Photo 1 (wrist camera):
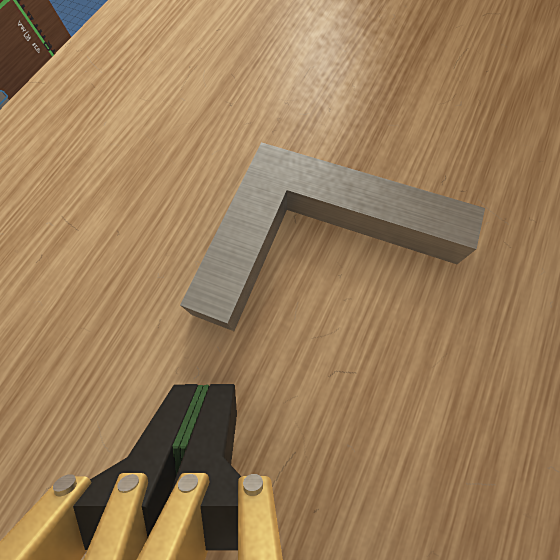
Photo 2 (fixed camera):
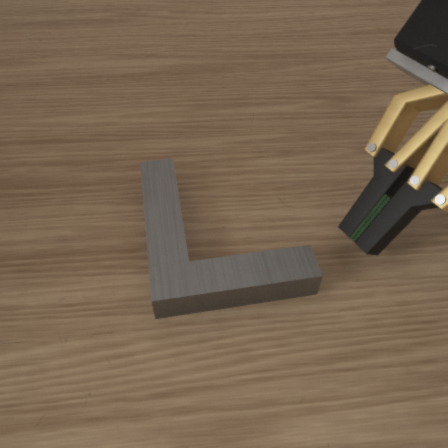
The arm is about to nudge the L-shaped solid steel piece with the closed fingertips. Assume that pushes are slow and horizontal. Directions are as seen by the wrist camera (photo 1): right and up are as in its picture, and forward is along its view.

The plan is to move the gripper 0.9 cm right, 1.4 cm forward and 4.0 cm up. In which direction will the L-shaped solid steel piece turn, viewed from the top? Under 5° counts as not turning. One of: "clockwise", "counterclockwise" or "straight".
clockwise
